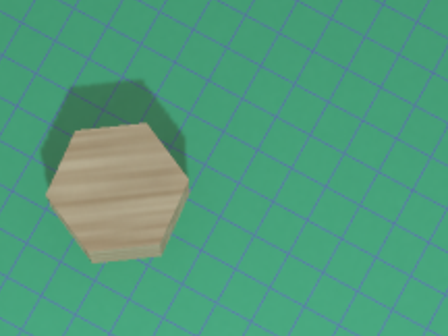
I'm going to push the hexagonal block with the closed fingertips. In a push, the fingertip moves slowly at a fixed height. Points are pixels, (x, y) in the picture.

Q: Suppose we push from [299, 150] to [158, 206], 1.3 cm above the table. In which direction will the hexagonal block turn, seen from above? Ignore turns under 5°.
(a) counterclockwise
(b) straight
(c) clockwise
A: c
